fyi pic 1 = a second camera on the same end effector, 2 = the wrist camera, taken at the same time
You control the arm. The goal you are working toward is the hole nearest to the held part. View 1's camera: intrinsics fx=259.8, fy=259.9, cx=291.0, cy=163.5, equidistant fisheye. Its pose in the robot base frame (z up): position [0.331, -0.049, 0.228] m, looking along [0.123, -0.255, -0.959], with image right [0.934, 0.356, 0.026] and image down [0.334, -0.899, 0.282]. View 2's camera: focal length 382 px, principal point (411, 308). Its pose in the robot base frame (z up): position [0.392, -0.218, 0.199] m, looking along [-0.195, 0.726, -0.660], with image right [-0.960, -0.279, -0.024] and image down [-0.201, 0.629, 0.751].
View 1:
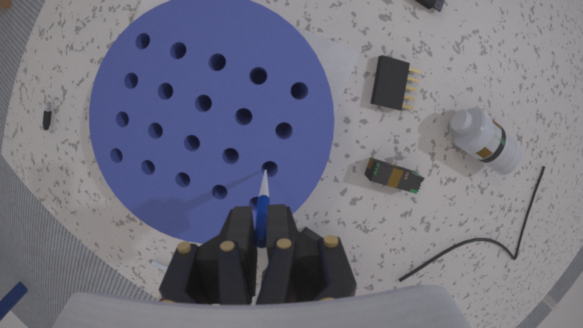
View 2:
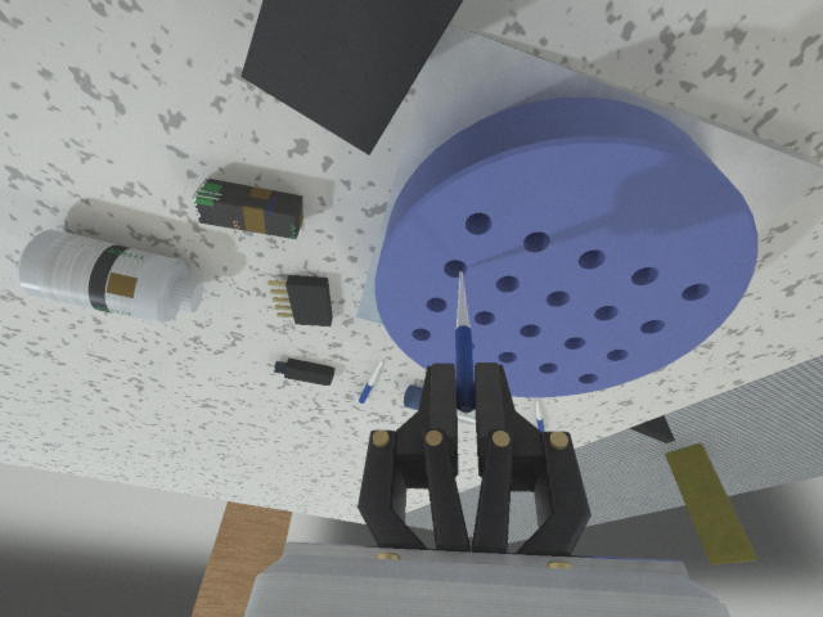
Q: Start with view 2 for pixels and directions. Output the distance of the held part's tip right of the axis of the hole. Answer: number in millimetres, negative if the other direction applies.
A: 2.8
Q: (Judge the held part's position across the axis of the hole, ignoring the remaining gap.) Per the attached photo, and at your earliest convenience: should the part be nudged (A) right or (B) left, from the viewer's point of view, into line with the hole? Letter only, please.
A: B
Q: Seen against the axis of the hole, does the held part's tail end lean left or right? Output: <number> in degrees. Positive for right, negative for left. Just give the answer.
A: 2
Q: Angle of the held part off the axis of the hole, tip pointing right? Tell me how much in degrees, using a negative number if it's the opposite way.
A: -2
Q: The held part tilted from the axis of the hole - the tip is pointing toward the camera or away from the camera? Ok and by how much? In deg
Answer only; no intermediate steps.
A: Away, 4°
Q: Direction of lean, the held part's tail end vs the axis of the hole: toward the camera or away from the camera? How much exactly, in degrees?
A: Toward, 4°
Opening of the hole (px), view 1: (269, 169)
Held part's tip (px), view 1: (265, 170)
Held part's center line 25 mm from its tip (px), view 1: (264, 188)
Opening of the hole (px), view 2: (455, 269)
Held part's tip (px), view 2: (461, 272)
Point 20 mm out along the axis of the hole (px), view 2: (454, 298)
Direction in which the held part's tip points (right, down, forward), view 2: [0.07, -0.68, 0.73]
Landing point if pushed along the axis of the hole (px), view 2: (461, 268)
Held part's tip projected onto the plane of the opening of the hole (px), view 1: (265, 169)
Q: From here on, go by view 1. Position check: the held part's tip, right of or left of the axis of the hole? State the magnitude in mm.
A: Left, 2.8 mm
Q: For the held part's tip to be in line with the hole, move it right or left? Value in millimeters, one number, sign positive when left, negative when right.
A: -2.8
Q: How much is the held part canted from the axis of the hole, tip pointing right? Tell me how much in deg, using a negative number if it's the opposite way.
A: 2
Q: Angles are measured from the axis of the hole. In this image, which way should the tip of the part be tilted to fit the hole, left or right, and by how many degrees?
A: Left, 2 degrees
